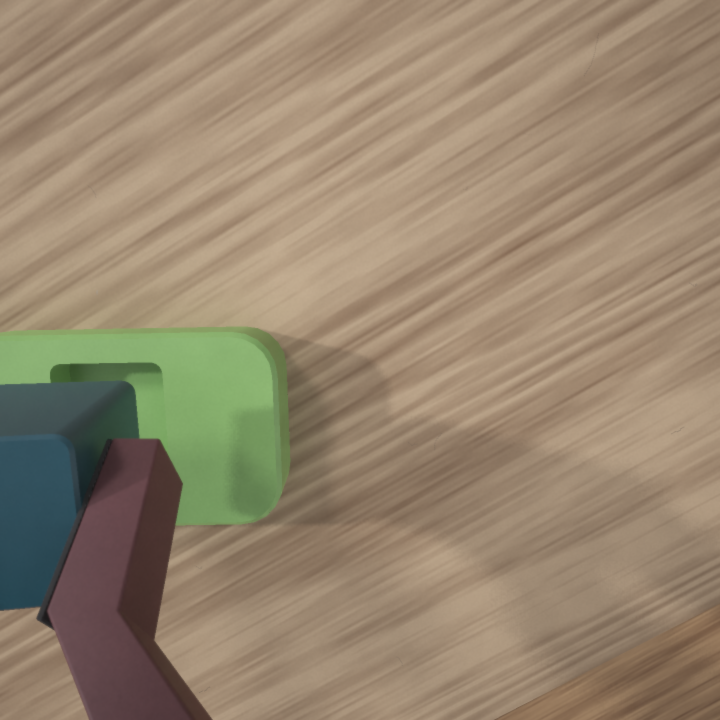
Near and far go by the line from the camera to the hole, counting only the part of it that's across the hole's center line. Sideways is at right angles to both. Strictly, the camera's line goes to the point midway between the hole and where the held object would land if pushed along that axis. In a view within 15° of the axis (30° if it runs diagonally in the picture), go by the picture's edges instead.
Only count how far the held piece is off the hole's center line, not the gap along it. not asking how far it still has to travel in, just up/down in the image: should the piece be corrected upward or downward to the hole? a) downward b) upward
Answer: b
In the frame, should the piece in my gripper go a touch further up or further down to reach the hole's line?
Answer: up
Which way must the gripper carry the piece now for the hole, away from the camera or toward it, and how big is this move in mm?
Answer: Away from the camera, 2.1 mm.
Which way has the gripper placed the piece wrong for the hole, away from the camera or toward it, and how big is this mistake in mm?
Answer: Toward the camera, 2.1 mm.
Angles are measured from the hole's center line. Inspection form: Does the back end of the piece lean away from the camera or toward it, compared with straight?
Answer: The back end leans 7° toward the camera.
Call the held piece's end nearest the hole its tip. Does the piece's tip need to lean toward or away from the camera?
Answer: It needs to lean toward the camera.
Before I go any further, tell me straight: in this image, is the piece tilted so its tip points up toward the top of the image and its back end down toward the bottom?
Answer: Yes
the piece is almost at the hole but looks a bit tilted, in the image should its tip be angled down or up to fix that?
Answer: its tip should be angled down.
